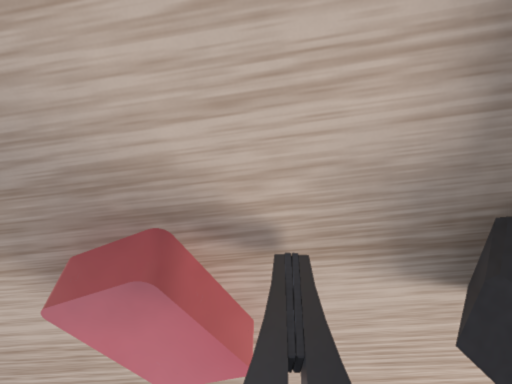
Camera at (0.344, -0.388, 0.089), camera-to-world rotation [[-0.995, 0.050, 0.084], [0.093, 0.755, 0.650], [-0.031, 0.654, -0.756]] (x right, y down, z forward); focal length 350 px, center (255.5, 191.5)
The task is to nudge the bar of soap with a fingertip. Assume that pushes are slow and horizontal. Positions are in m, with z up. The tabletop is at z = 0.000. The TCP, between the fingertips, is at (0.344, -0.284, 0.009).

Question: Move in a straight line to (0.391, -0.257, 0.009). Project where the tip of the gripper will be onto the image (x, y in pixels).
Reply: (179, 305)

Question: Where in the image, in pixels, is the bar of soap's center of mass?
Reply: (163, 319)

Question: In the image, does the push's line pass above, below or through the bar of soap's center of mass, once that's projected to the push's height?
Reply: Through it

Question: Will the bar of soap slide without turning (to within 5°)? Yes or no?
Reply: Yes
